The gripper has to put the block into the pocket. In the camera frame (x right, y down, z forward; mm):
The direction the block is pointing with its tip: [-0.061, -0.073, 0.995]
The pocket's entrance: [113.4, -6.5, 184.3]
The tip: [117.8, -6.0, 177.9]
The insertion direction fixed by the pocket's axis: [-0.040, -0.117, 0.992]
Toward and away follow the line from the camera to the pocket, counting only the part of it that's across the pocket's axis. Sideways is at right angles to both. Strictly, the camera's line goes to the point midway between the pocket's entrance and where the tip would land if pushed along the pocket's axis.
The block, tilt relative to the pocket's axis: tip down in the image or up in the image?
down

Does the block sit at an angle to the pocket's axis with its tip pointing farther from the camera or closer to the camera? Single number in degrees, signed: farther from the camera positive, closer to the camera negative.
-1

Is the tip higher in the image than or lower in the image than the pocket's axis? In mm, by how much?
1 mm higher

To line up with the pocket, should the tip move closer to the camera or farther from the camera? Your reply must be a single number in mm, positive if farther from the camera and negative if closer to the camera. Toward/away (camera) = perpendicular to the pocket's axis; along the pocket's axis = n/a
-4
